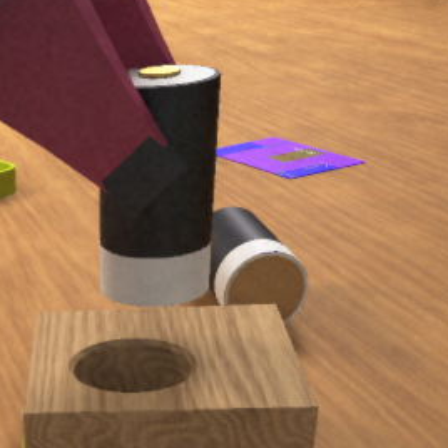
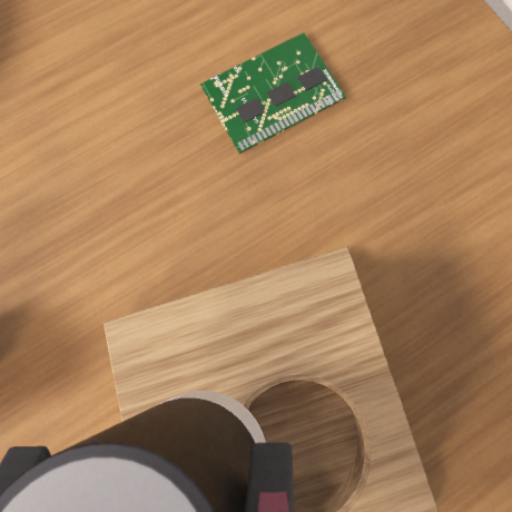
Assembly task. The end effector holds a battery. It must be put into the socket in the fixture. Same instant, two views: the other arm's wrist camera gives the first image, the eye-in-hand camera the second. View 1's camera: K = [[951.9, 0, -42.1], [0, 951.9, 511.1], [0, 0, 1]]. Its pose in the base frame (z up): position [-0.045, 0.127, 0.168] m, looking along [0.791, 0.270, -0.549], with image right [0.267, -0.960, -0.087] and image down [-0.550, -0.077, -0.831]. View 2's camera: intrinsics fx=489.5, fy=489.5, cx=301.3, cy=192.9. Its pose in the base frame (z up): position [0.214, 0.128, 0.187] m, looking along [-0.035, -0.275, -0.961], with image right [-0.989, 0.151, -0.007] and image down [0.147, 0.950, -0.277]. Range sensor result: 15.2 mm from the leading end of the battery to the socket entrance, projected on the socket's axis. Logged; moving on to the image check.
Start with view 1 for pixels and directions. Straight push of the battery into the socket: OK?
No. Move the battery 0.6 cm to the left and 2.3 cm toward the viewer. Then guide it straight in.
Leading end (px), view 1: (153, 287)
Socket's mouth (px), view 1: (132, 364)
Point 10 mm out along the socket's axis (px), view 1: (132, 333)
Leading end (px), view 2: (199, 464)
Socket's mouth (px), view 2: (299, 450)
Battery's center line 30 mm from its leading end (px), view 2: (164, 508)
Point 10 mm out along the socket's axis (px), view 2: (298, 460)
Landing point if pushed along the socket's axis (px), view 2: (211, 450)
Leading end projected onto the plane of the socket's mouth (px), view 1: (152, 333)
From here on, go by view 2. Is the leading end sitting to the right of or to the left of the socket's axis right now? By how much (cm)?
Left, 2.3 cm
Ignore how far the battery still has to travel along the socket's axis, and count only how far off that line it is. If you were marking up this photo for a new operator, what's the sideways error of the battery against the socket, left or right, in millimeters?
Left, 23 mm
